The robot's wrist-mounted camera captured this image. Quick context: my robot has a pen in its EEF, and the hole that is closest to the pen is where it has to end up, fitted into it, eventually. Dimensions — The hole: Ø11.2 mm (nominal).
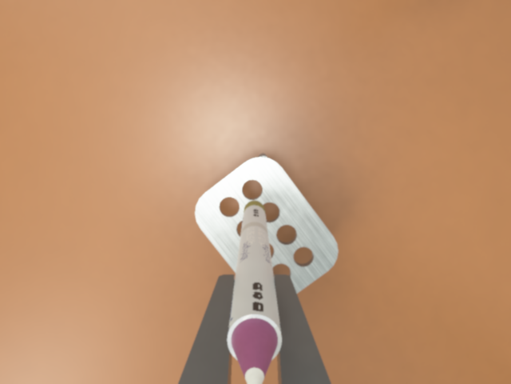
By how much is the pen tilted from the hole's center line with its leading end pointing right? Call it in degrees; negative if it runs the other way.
0

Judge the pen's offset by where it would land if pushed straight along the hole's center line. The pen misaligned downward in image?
Yes

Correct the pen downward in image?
No
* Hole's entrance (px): [252, 189]
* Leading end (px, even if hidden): [254, 210]
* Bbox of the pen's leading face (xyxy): [246, 202, 262, 218]
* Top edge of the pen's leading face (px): [254, 202]
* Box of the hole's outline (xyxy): [241, 179, 262, 200]
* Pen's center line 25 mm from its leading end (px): [254, 221]
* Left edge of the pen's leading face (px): [246, 210]
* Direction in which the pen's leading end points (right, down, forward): [0.00, -0.14, 0.99]
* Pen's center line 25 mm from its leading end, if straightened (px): [254, 221]
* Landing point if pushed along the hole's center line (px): [254, 195]
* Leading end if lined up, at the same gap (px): [251, 203]
